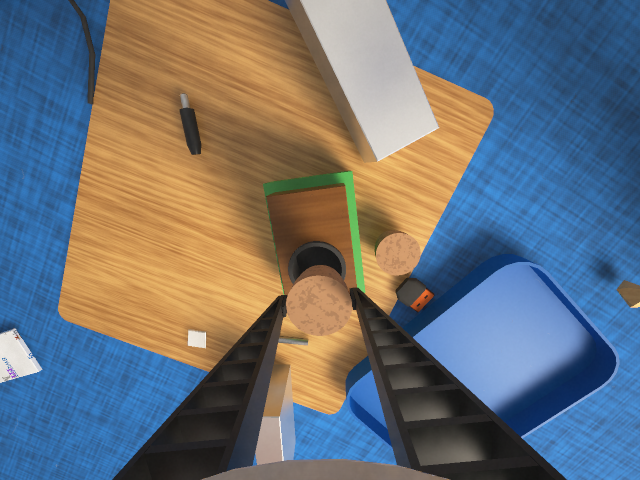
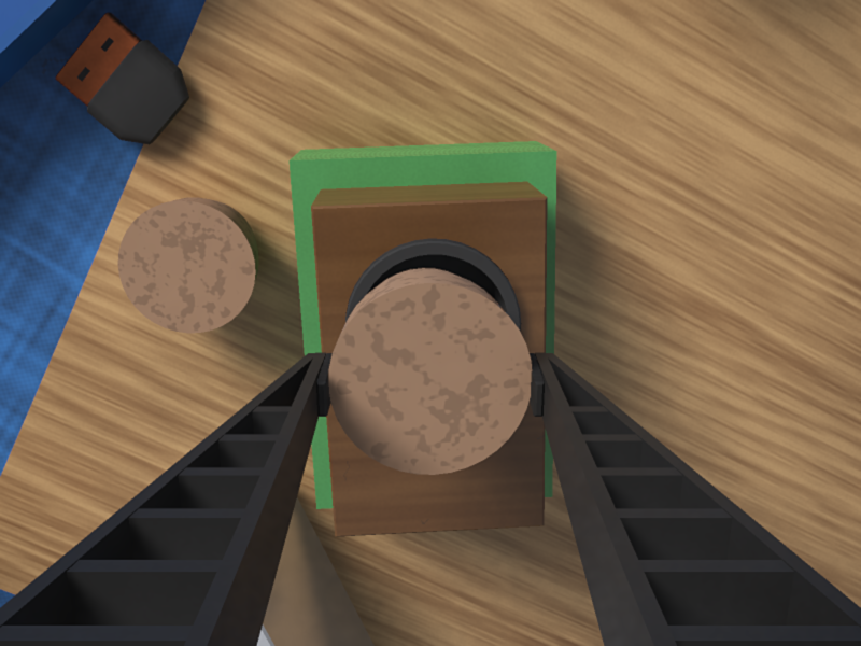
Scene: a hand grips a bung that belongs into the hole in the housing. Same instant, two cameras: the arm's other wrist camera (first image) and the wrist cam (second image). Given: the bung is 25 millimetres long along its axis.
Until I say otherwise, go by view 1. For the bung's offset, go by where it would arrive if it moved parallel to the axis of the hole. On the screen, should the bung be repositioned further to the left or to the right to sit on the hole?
It should be repositioned further to the left.

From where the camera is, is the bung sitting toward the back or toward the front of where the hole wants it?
back

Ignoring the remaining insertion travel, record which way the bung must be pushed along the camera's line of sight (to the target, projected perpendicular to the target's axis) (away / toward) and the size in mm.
Toward, 3.2 mm
